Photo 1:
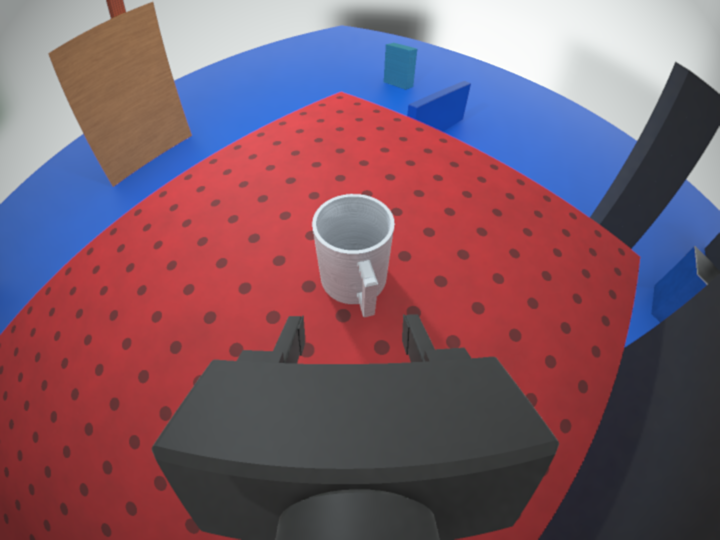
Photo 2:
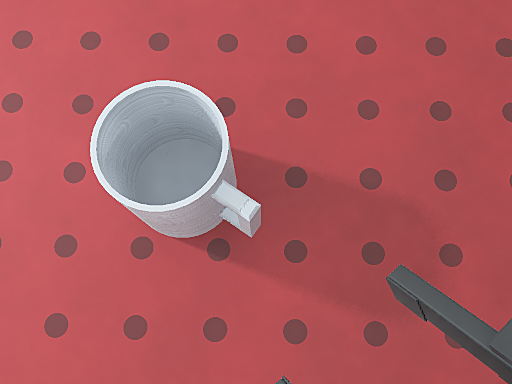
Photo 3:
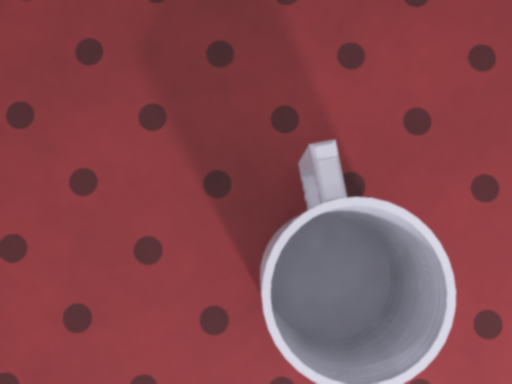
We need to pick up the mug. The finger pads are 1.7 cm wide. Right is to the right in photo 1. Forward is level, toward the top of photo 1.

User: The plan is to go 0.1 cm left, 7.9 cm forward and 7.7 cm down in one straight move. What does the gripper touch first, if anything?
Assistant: Nothing
